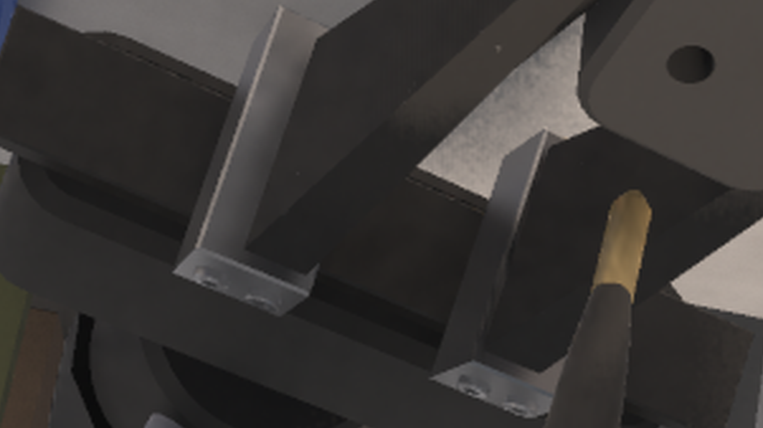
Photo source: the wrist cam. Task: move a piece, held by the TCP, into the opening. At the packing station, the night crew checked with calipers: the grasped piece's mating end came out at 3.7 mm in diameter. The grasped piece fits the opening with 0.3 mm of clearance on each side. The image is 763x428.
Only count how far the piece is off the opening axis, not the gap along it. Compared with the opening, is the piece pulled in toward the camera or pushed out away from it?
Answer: Pushed out

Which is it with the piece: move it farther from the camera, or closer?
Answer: Move it closer to the camera, 8 mm.

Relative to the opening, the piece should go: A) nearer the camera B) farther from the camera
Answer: A

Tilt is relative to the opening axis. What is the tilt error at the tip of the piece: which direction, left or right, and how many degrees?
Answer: Right, 6°

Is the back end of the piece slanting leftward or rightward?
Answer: It slants leftward.

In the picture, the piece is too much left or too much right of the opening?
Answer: Too much left

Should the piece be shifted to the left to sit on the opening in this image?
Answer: No
